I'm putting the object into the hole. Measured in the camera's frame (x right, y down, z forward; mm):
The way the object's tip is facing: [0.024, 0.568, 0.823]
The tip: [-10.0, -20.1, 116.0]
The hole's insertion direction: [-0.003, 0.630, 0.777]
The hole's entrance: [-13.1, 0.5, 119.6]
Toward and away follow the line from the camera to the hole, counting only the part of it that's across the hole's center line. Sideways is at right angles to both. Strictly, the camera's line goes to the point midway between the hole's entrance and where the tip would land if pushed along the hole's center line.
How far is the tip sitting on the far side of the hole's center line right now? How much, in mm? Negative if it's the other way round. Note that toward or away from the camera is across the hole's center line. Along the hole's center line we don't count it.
+13.3
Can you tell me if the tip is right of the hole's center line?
yes
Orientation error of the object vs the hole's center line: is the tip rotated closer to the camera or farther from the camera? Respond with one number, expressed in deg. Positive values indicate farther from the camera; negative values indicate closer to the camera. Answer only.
+4
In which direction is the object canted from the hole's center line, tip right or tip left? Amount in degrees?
right, 2°
